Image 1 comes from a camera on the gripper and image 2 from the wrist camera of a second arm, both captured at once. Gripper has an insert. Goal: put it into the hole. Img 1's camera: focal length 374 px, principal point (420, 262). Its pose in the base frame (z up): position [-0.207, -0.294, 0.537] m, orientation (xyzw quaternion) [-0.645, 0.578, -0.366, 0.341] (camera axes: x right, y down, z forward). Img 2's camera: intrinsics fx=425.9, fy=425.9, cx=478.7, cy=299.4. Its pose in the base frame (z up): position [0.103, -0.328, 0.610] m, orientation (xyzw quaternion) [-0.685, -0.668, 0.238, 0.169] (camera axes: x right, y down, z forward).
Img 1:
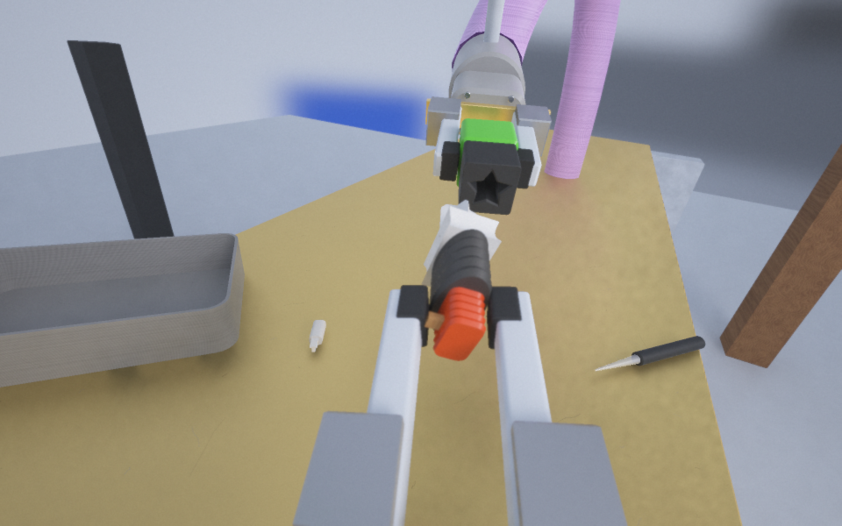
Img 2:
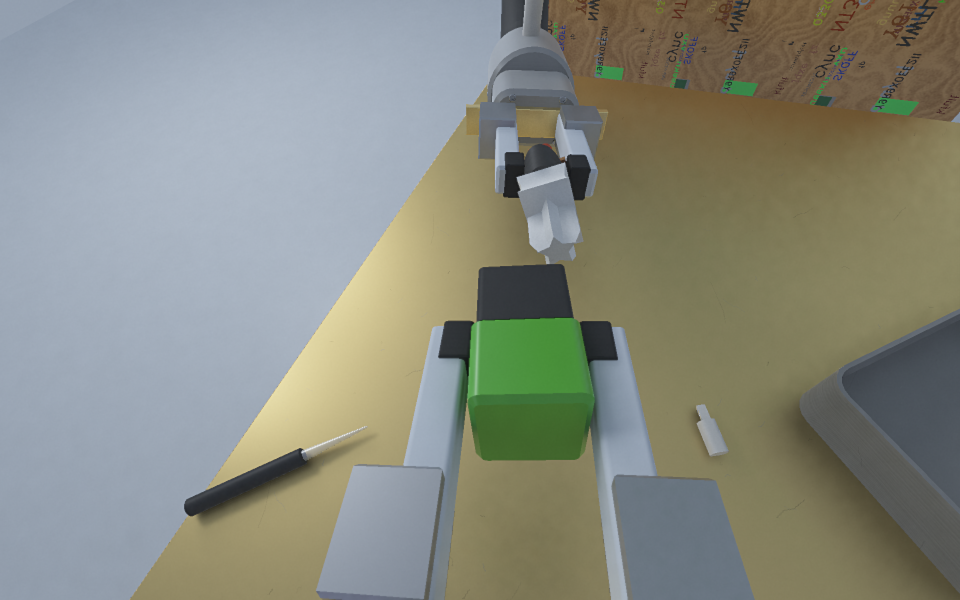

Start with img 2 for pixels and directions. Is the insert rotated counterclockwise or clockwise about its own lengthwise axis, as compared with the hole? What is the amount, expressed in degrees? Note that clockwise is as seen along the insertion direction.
Clockwise, 15°
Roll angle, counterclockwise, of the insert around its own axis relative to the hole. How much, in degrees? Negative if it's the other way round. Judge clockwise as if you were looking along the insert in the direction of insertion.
-15
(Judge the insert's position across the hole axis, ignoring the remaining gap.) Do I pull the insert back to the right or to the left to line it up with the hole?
left
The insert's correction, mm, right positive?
-17.3 mm
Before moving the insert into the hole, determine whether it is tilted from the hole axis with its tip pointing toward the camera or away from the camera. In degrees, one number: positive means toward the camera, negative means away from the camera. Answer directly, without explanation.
-1
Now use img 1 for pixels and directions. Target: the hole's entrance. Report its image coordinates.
(488, 190)
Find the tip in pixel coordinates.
(459, 212)
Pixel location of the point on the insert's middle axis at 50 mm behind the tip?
(458, 278)
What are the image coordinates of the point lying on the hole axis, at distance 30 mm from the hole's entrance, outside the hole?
(491, 220)
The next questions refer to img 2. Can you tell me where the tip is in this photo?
(557, 251)
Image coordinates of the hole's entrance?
(521, 297)
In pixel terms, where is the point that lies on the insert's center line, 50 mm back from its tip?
(547, 193)
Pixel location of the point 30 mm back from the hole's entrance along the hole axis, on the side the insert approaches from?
(518, 252)
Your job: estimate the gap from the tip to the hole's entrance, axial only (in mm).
27.2 mm
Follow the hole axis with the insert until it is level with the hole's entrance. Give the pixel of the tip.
(565, 293)
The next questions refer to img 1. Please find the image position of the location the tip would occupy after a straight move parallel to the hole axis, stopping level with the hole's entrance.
(459, 185)
